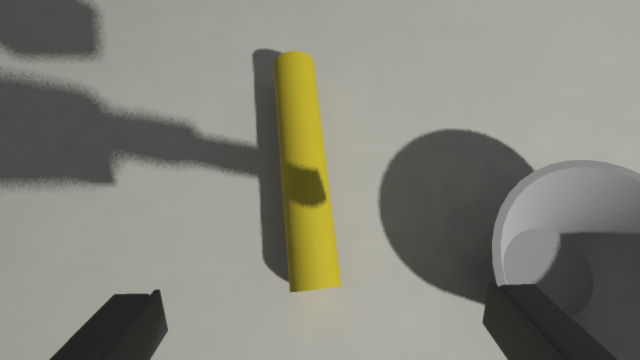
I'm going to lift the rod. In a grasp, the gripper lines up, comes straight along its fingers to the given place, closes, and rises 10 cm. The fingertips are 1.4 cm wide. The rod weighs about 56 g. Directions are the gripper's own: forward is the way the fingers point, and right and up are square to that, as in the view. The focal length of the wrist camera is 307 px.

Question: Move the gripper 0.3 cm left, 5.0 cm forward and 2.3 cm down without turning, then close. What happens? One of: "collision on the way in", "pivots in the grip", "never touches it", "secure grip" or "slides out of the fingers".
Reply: slides out of the fingers
